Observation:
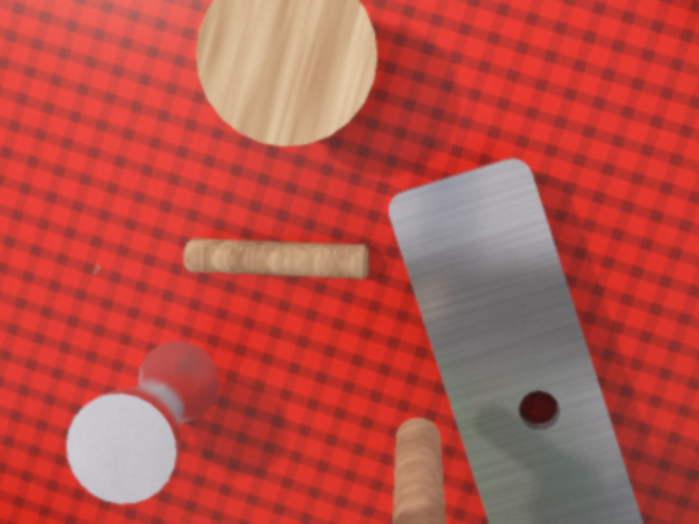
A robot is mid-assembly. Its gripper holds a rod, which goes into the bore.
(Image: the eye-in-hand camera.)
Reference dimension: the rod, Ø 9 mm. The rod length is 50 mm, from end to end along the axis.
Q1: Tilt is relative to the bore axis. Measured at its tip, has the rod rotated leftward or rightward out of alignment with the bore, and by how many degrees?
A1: Leftward, 2°
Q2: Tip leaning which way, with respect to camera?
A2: Toward the camera.
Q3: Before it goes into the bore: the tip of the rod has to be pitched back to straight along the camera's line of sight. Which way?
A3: Away from the lens
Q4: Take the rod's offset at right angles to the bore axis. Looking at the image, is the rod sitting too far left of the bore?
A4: Yes
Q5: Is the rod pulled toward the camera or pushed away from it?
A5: pulled
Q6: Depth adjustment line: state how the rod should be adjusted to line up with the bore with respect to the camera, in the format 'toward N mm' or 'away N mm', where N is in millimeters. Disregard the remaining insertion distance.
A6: away 12 mm
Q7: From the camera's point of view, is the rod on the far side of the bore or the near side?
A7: The near side
